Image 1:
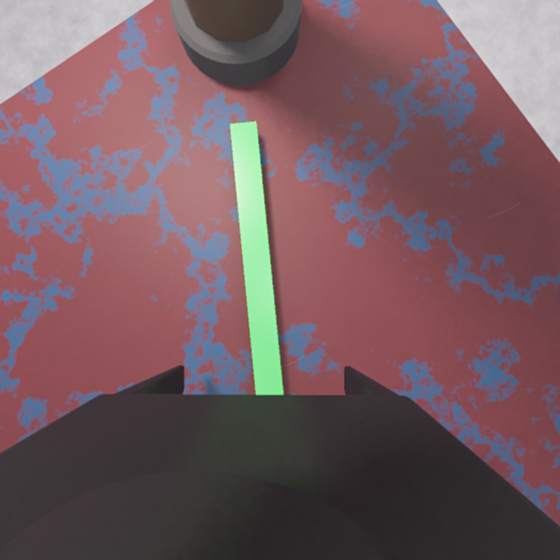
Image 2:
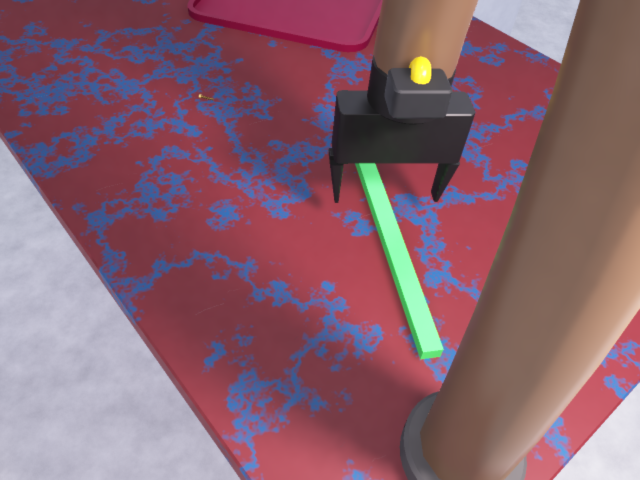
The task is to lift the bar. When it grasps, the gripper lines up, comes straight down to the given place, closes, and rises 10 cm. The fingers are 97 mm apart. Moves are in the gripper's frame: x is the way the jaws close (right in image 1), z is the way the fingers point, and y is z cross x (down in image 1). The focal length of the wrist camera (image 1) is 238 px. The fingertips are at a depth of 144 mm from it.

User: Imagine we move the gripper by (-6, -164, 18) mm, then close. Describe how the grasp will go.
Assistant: It's held firmly, and lifts cleanly.

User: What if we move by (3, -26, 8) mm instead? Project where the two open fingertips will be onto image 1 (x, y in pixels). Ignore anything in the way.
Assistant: (194, 333) and (345, 333)

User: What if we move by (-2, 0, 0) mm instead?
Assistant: (180, 378) and (340, 379)
